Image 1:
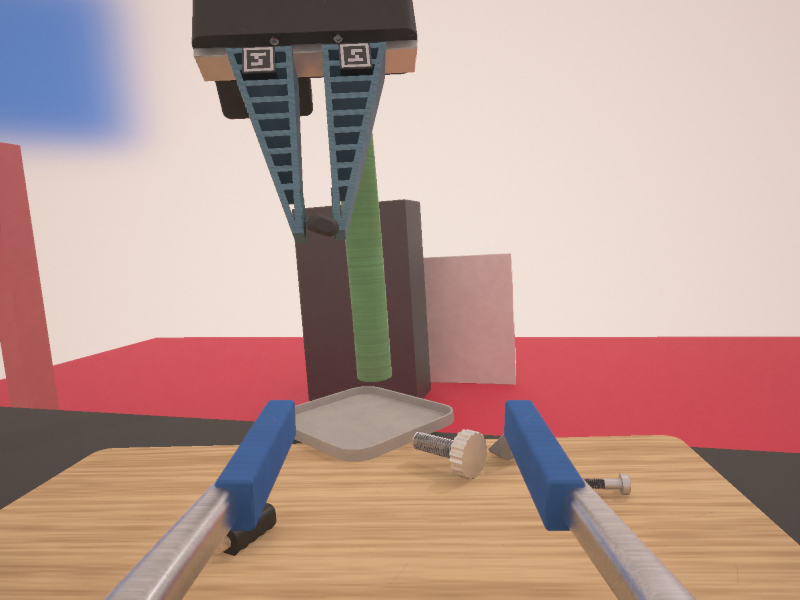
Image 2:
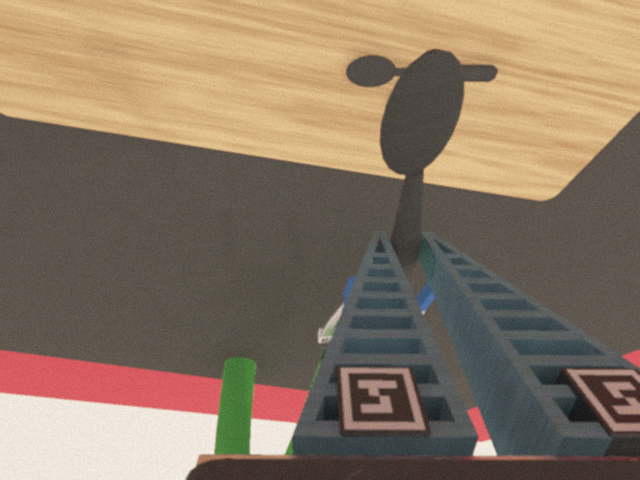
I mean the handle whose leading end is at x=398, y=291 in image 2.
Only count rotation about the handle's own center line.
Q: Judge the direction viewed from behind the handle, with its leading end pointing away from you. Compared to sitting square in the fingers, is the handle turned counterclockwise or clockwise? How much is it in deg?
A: Counterclockwise, 23°
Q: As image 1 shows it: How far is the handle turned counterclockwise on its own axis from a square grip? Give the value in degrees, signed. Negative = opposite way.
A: -23
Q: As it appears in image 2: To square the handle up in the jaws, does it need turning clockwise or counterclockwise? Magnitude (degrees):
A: Clockwise, 23°
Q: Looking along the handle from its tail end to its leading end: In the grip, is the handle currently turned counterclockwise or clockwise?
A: Counterclockwise
